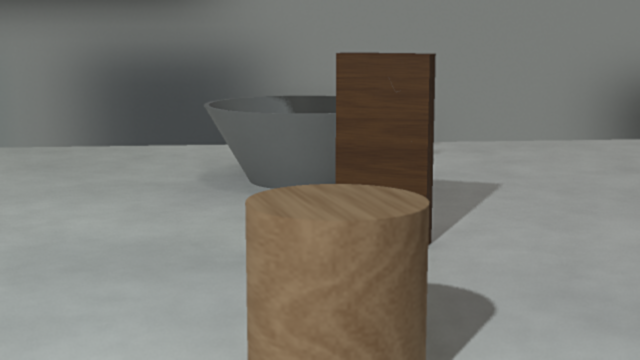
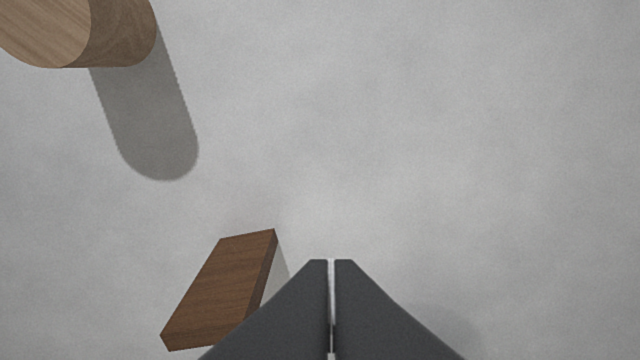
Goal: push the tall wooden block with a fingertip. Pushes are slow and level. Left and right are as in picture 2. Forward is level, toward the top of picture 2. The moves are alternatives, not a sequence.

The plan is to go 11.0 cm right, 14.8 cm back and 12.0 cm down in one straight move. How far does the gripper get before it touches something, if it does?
About 19.8 cm

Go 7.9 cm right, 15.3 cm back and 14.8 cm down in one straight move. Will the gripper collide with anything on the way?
Yes.
